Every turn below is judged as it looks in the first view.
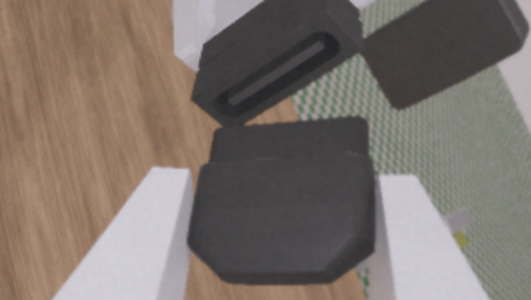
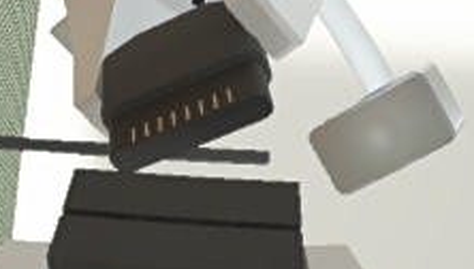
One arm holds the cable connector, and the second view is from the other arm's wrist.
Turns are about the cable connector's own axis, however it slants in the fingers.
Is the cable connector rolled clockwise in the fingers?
no

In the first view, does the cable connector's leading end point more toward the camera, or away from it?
away
